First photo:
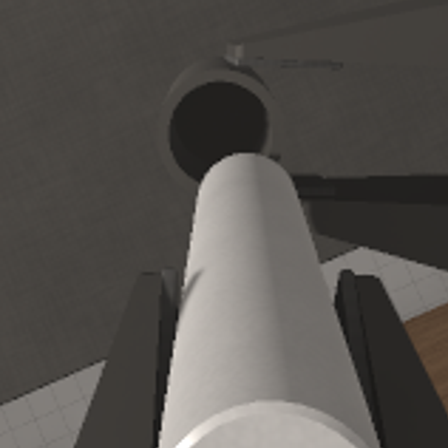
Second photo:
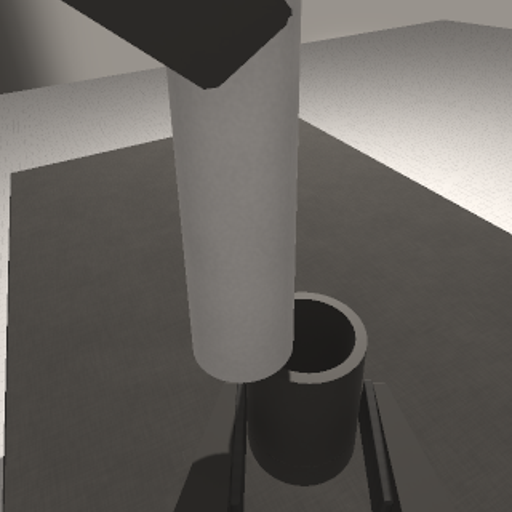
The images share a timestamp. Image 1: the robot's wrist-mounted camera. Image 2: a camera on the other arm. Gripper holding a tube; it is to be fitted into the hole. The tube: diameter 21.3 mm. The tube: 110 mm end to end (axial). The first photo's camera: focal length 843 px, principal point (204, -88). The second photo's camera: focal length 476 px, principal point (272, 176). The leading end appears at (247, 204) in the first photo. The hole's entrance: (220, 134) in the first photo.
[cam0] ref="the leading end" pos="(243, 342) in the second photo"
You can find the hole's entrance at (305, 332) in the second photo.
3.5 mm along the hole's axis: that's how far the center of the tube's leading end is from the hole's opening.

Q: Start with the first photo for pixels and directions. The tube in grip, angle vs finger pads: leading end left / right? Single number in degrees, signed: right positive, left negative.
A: 2
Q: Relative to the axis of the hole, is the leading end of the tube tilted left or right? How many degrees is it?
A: 1° right
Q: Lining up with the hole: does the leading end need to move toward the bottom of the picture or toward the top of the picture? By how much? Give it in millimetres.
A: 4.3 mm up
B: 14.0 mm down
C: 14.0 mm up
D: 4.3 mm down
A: C
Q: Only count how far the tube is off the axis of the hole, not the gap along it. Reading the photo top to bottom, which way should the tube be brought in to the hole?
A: Toward the top
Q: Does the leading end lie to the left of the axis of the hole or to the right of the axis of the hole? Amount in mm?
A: 5.6 mm right
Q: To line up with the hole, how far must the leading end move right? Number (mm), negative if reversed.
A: -5.6
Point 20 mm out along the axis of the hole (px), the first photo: (221, 151)
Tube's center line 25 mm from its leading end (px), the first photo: (250, 238)
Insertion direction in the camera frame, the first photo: [0.01, 0.09, 1.00]
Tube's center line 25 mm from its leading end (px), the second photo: (239, 243)
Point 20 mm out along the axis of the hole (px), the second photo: (308, 261)
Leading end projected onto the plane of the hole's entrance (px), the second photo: (243, 353)
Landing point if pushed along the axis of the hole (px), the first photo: (246, 200)
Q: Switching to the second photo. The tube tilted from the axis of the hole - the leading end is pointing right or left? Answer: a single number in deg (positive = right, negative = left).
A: 0
